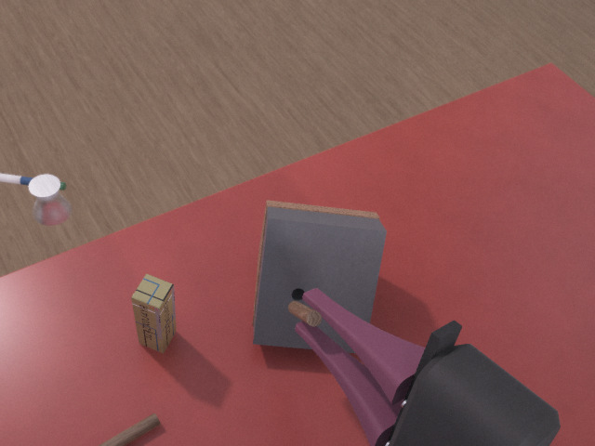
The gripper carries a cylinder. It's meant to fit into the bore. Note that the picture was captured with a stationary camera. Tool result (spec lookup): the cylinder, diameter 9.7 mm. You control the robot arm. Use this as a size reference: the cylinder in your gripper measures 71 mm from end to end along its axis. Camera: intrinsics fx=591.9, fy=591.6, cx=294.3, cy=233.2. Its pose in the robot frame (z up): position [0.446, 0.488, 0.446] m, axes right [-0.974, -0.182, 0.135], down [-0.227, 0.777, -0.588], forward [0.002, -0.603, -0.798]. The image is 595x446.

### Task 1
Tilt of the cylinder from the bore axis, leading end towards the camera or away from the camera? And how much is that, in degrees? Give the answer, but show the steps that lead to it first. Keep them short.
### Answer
Leading end at (294, 307)
50 mm back along its center line: (307, 314)
If it were straight, that would be at (298, 340)
The difference has a component of 21.8 px towards the camera
At about 1.4 px/mm, that's 21.8 / 1.4 = 15.6 mm
Its back end leans asin(15.6 / 50) = 18° that way, so its leading end points away from the camera
Answer: Away, 18°
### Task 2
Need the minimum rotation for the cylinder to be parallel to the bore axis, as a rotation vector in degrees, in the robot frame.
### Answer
[-20, -1, -3]
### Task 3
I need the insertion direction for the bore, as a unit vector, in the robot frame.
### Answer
[0.12, -0.80, -0.59]
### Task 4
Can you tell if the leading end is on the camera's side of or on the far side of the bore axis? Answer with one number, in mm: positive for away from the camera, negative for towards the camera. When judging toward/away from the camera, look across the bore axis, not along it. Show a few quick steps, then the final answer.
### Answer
Leading end at (294, 307), bore at (298, 294)
Gap along the axis ≈ 24.2 mm
Pushed straight in, it lands at (293, 294)
Its miss has a component of 1.1 px towards the camera
Scale that way ≈ 1.2 px/mm
Offset = 1.1 / 1.2 = 0.9 mm
Answer: -0.9
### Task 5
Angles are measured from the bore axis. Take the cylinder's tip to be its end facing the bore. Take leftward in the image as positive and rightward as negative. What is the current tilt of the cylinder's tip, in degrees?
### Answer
9°
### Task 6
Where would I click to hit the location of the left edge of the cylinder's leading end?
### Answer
(288, 308)
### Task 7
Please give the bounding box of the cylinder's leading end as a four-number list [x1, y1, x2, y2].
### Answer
[288, 301, 301, 314]
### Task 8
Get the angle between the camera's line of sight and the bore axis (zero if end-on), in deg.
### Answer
24°
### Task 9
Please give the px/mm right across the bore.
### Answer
1.3
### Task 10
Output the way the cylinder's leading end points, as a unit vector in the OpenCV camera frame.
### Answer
[-0.16, 0.03, 0.99]
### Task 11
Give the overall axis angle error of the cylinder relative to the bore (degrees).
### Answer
20°
